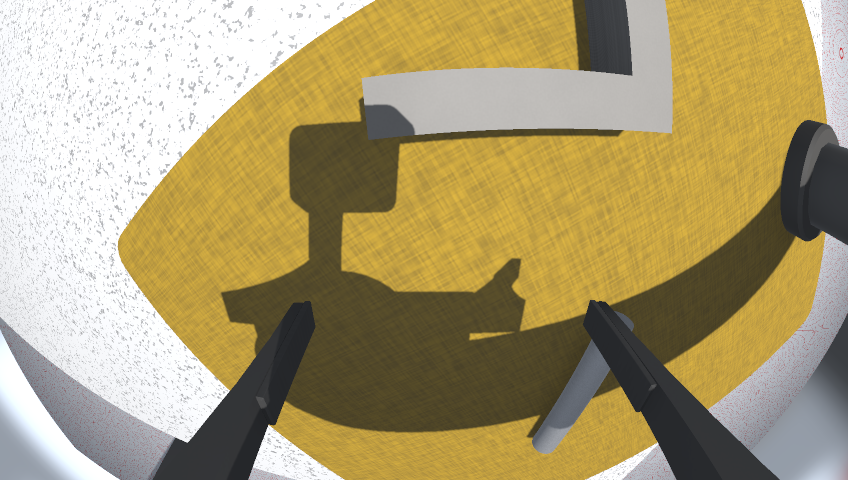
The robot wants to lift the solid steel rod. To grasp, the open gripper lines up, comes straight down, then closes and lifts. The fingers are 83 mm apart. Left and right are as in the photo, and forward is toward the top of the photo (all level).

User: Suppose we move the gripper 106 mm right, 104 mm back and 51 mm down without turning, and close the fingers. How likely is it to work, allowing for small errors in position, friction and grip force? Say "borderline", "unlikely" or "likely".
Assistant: likely
